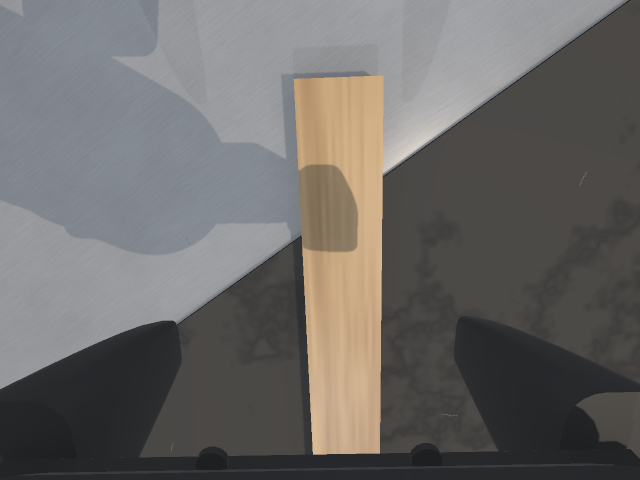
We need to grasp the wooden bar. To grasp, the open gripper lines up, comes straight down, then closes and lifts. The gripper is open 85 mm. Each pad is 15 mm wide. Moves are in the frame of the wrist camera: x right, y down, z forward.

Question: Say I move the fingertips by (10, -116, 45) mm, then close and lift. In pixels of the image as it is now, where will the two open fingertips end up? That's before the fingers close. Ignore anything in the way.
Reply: (242, 42) and (440, 41)

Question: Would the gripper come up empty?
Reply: Yes.
